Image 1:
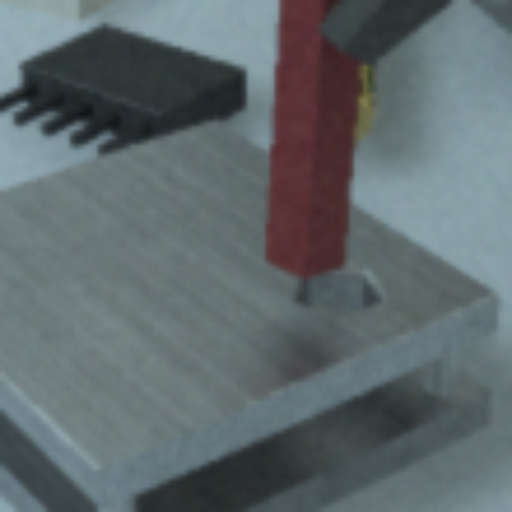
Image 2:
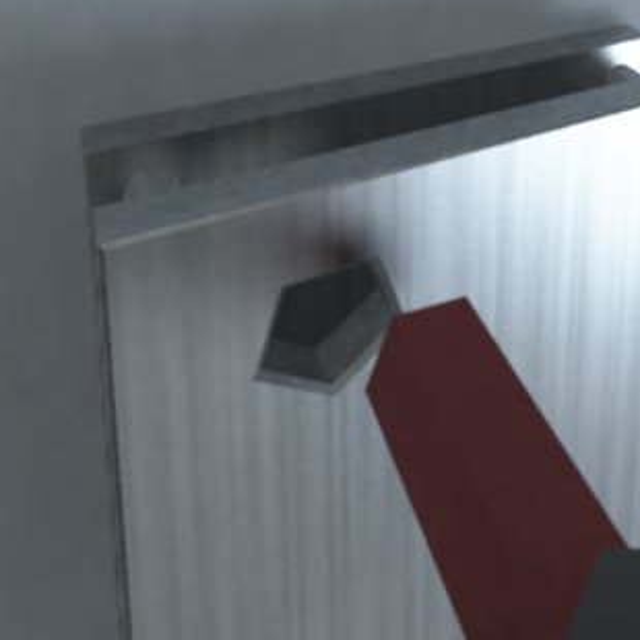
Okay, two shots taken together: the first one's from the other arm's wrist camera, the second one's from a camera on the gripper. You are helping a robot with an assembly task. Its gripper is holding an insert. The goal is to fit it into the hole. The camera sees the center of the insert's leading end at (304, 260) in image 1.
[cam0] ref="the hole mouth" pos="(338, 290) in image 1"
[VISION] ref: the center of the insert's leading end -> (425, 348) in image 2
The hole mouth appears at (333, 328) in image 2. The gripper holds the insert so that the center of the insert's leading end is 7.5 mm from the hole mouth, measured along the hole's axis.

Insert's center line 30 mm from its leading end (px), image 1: (318, 67)
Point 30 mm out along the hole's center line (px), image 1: (341, 106)
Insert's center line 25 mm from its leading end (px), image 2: (539, 564)
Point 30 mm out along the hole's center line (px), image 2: (459, 580)
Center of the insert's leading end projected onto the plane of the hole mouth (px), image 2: (397, 304)
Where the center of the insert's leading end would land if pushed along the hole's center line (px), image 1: (304, 304)
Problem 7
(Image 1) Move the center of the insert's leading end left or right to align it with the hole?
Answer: Right
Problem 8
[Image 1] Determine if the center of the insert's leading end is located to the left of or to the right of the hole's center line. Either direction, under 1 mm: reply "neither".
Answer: Left
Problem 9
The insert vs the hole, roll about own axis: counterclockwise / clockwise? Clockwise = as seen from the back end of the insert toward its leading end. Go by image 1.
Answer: Clockwise
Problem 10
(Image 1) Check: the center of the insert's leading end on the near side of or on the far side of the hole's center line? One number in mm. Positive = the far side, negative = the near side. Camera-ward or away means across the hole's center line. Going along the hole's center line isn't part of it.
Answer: -4.0
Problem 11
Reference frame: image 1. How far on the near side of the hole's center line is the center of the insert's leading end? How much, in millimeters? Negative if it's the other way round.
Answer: +4.0
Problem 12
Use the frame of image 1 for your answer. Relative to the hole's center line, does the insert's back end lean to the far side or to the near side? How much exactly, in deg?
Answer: Far side, 1°
